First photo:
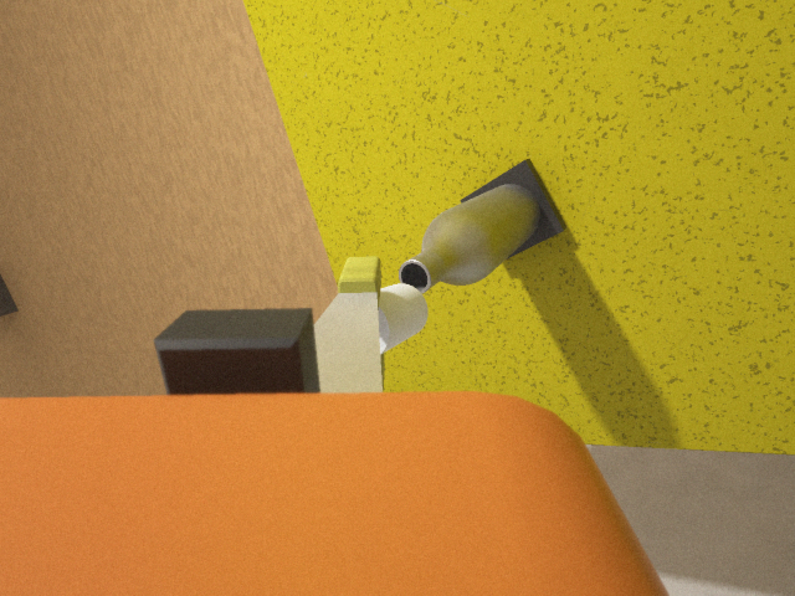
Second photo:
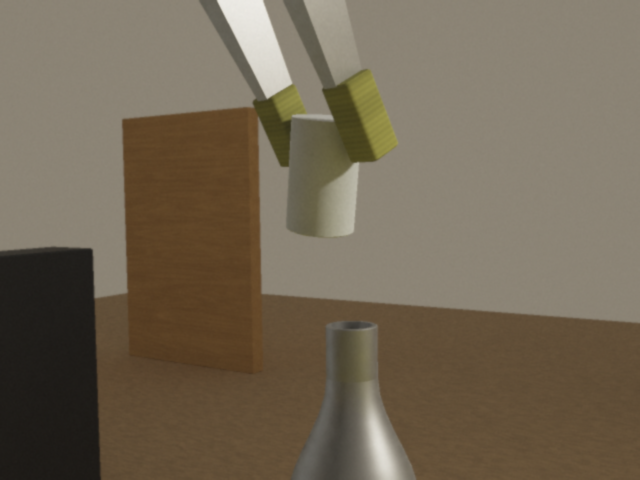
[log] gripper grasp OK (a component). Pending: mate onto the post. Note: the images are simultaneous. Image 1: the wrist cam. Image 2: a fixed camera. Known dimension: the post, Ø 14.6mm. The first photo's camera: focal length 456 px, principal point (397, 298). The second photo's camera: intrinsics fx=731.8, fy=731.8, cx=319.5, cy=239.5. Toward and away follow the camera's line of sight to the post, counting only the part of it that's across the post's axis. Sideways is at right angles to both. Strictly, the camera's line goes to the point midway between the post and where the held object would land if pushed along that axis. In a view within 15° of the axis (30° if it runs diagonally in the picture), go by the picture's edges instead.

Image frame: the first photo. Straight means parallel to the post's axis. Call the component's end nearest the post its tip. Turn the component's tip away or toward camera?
toward

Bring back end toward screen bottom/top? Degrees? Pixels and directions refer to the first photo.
Toward screen bottom, 6°

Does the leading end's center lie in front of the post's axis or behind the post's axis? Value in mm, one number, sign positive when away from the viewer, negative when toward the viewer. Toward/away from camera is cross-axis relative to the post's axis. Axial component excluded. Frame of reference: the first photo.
-6.5
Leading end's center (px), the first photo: (403, 310)
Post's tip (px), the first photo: (414, 277)
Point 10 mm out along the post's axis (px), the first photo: (402, 285)
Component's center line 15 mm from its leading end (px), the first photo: (383, 318)
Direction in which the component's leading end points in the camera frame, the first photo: [0.42, -0.16, 0.89]
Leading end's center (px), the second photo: (319, 229)
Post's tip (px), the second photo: (351, 325)
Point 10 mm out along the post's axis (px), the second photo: (351, 289)
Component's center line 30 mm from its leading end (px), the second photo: (326, 118)
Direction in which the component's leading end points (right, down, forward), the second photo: [-0.06, 0.97, 0.25]
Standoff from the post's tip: 27.5 mm
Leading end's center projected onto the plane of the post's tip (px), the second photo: (321, 328)
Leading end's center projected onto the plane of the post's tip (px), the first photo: (436, 285)
